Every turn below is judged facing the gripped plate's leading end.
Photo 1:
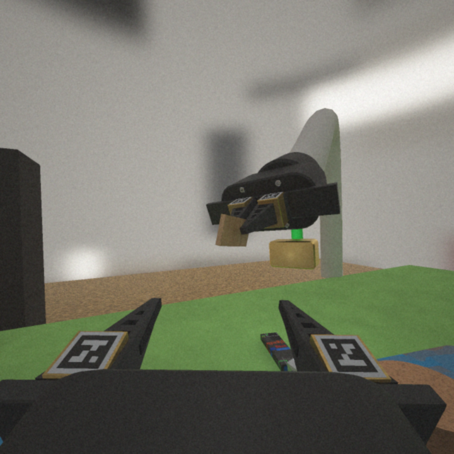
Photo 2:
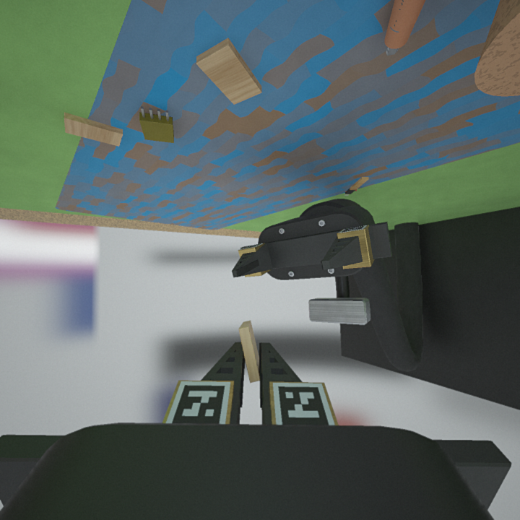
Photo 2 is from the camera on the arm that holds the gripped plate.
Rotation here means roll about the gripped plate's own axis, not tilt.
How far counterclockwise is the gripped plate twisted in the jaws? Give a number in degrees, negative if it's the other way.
-14
